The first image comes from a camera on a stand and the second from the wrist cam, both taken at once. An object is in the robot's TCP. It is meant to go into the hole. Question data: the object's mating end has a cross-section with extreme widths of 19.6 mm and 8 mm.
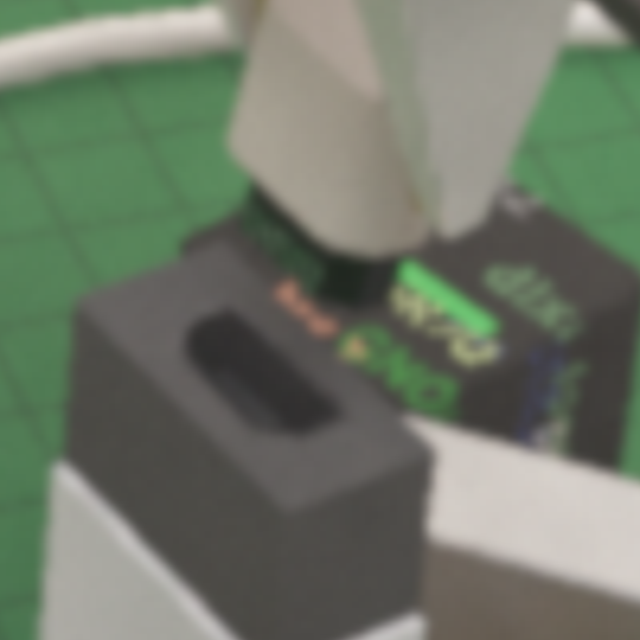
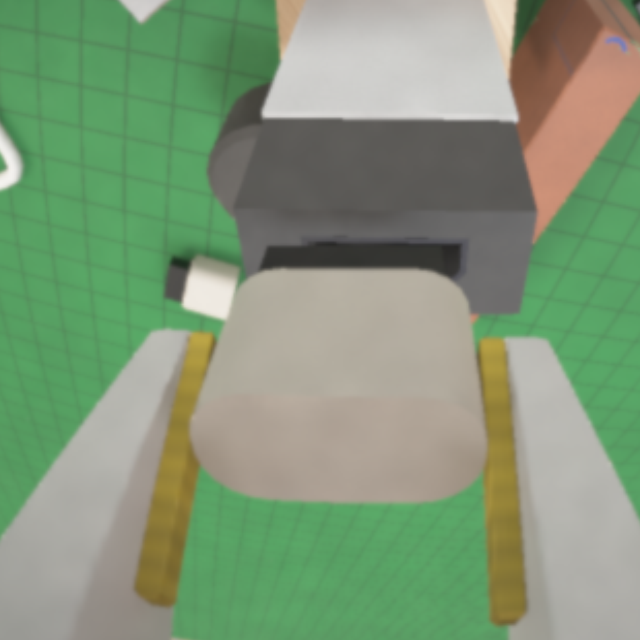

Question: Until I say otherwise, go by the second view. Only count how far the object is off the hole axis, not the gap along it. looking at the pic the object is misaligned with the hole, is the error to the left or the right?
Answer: to the left
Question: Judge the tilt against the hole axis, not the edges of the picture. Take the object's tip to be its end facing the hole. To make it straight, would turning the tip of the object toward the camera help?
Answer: Yes
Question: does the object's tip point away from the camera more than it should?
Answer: yes
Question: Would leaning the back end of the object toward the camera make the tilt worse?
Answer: Yes
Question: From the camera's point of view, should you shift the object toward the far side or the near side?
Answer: The far side
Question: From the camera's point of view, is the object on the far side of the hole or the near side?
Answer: The near side
